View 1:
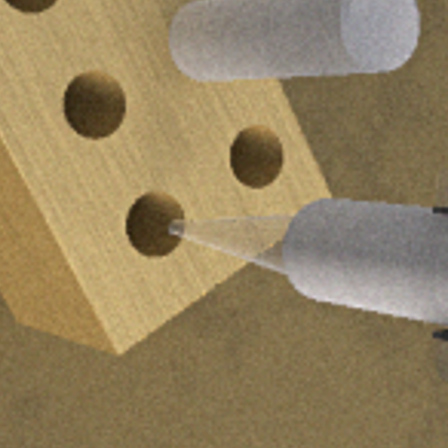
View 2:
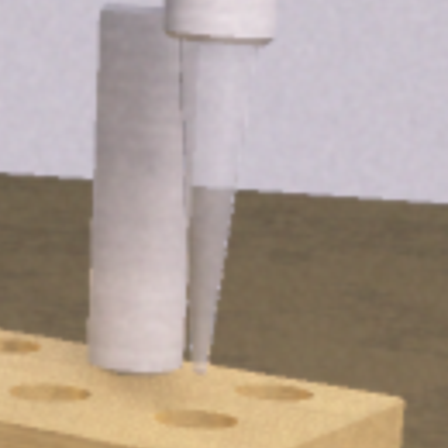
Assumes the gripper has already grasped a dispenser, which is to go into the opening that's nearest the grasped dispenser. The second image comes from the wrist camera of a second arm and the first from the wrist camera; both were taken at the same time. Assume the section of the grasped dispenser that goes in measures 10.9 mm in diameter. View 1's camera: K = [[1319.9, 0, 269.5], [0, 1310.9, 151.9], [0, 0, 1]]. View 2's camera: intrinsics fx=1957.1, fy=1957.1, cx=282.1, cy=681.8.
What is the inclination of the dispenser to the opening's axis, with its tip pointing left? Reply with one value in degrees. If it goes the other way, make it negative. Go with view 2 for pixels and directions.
0
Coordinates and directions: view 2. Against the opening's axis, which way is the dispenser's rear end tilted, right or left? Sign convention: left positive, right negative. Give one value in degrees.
0
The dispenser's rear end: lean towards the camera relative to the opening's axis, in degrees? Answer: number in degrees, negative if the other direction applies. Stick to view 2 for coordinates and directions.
0
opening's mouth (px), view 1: (156, 224)
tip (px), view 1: (174, 227)
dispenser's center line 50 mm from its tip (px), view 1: (340, 251)
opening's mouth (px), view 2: (195, 419)
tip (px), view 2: (198, 371)
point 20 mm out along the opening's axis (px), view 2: (203, 279)
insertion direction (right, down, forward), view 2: [-0.07, 0.94, 0.35]
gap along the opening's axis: 7.0 mm
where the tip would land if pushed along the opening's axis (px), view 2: (196, 419)
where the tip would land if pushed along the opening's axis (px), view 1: (156, 225)
